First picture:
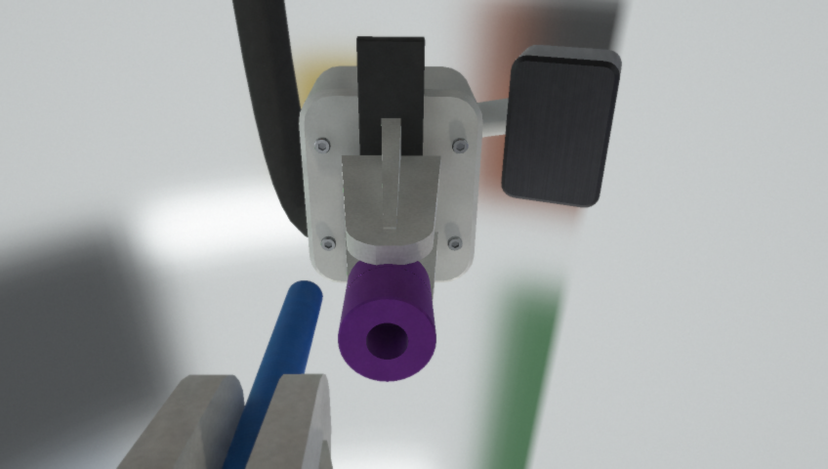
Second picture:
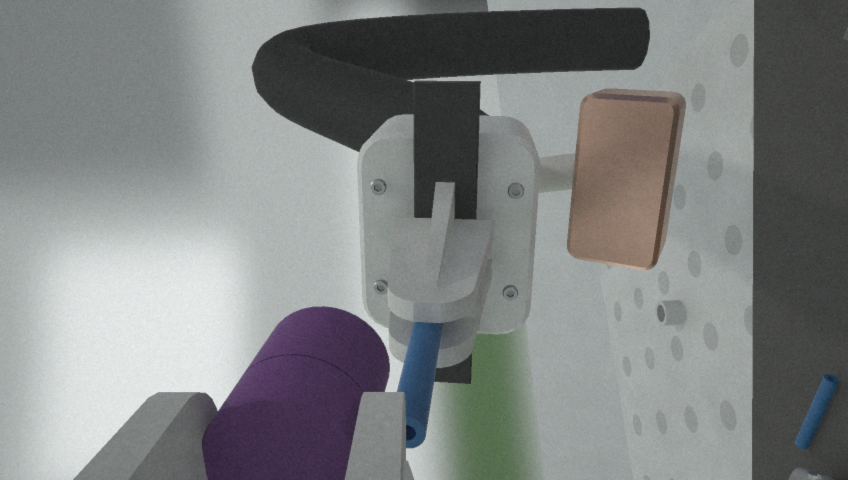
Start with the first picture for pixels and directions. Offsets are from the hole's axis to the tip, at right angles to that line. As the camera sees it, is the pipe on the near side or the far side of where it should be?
the near side

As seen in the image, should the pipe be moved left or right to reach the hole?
Right

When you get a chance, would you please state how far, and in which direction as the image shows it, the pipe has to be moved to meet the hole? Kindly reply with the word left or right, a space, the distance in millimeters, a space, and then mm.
right 17.1 mm
